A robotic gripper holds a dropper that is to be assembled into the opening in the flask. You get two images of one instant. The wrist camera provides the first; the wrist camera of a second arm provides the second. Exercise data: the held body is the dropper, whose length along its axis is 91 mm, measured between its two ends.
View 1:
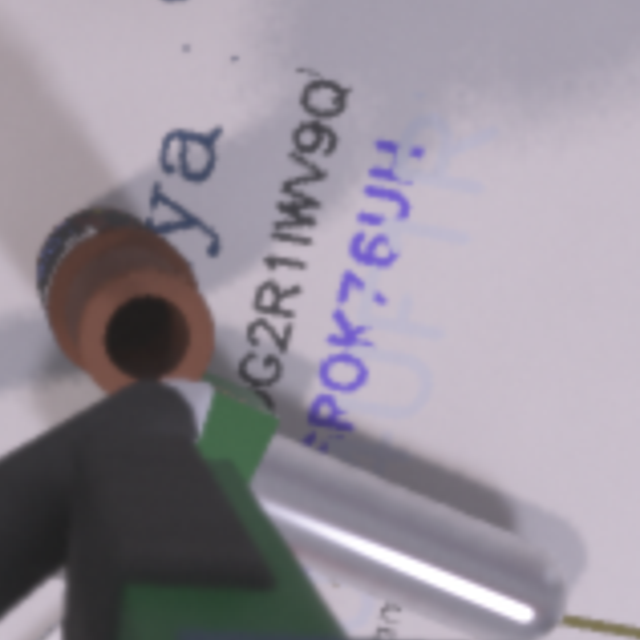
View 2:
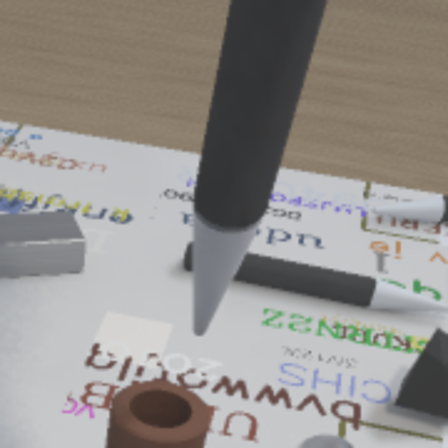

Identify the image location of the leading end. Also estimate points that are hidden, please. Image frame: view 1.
[204, 390]
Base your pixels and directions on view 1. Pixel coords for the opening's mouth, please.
[147, 338]
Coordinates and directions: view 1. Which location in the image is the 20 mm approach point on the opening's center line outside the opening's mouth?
[165, 363]
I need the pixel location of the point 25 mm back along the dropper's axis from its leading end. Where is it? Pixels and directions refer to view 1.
[153, 426]
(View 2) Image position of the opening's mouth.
[160, 408]
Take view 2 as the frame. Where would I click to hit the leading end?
[199, 331]
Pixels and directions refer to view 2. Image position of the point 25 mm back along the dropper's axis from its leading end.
[227, 212]
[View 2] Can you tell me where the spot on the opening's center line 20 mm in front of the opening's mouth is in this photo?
[180, 299]
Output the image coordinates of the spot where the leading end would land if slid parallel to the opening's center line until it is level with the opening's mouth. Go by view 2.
[187, 391]
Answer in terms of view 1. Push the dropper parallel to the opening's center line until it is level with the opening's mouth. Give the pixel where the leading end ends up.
[191, 374]
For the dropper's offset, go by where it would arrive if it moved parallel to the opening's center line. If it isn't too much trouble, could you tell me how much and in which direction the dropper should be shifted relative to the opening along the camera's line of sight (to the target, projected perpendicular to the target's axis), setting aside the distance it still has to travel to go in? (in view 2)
5.9 mm toward the camera
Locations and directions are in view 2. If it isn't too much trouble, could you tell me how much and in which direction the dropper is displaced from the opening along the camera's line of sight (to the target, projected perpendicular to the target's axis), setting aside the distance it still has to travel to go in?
5.9 mm away from the camera
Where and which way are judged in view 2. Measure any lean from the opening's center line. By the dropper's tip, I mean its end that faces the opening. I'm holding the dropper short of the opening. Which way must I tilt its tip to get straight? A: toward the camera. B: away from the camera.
A
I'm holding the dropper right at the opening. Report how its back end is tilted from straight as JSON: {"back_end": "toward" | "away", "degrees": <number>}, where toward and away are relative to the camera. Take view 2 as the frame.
{"back_end": "toward", "degrees": 19}
